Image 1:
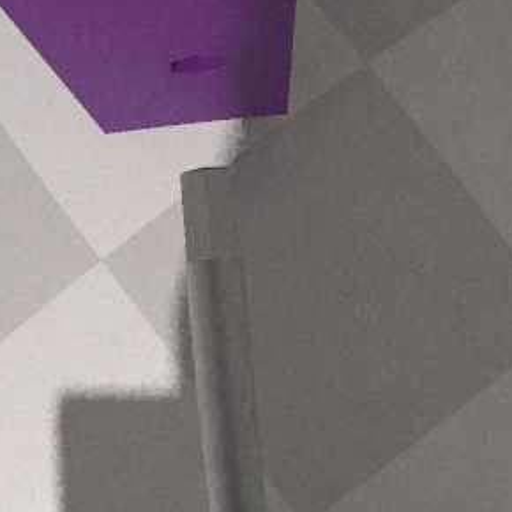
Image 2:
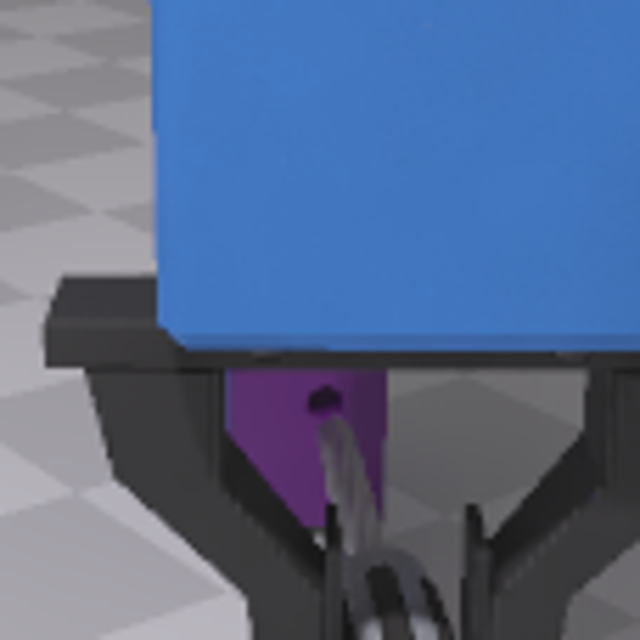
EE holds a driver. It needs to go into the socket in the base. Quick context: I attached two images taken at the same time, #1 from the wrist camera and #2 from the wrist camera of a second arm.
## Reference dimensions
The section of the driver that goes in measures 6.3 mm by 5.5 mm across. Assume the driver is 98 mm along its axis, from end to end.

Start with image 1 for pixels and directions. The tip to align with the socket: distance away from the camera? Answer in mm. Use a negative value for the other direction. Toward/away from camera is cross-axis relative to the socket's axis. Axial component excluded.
0.0
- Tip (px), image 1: (205, 172)
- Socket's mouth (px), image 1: (197, 66)
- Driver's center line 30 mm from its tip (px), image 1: (231, 445)
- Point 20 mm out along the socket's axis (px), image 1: (211, 239)
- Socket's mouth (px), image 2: (325, 403)
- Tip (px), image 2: (333, 433)
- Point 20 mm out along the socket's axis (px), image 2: (338, 451)
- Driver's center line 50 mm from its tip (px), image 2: (373, 573)
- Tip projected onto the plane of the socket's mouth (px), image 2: (325, 403)
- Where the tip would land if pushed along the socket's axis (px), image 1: (197, 66)
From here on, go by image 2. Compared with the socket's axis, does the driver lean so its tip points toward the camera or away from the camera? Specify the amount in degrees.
0 degrees
